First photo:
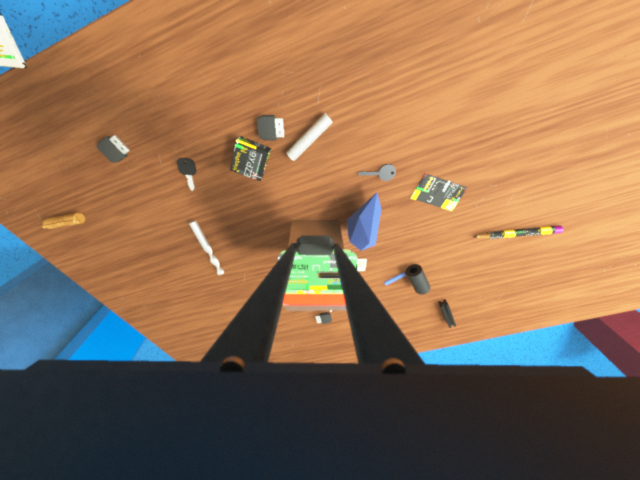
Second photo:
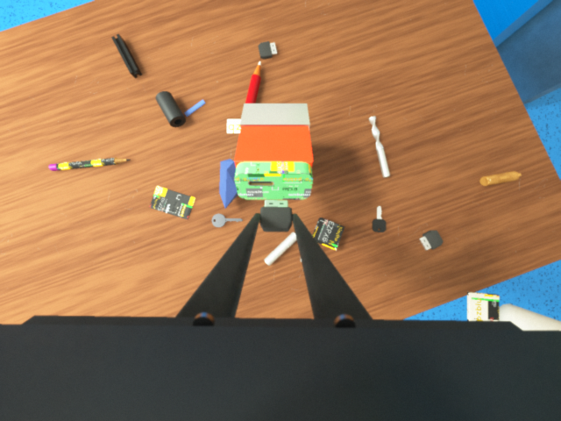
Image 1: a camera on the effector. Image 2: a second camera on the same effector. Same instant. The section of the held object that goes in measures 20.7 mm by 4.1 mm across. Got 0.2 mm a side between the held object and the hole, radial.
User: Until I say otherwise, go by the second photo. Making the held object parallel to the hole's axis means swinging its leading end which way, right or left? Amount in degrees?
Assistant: 0°

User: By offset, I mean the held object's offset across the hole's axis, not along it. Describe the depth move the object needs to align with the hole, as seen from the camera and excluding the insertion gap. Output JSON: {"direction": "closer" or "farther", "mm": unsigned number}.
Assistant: {"direction": "closer", "mm": 14.1}
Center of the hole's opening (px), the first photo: (331, 275)
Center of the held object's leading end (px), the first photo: (314, 254)
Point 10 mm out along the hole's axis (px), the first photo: (332, 271)
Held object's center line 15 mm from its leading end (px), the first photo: (315, 247)
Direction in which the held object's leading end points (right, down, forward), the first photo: [-0.01, 0.42, 0.91]
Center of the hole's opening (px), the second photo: (260, 183)
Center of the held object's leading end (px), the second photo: (276, 201)
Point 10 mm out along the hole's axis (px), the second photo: (260, 192)
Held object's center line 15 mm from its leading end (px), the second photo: (276, 215)
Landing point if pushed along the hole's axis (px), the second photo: (276, 194)
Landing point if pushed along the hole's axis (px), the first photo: (314, 257)
